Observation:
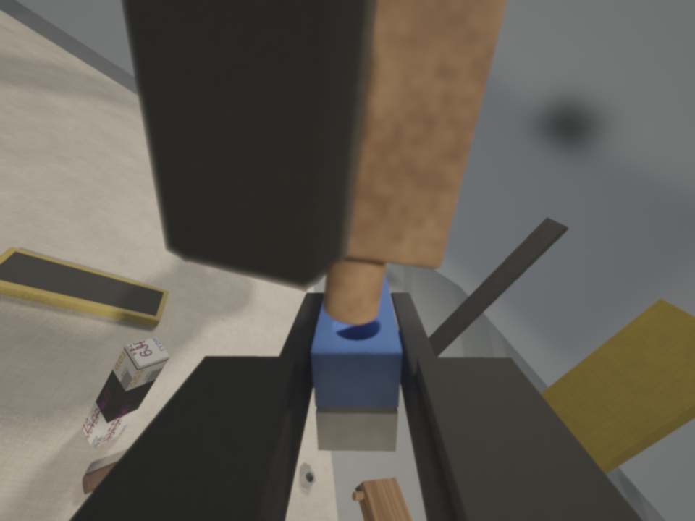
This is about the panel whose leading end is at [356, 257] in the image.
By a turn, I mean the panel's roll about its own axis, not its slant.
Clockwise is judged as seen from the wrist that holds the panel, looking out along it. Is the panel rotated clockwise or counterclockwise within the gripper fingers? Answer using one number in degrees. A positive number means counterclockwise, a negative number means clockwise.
12
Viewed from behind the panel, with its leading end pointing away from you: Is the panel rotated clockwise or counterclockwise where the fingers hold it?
Counterclockwise
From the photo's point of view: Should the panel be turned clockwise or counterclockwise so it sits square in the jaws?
Clockwise
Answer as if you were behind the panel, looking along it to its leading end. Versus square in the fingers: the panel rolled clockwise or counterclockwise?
Counterclockwise
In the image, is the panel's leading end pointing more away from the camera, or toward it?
Away
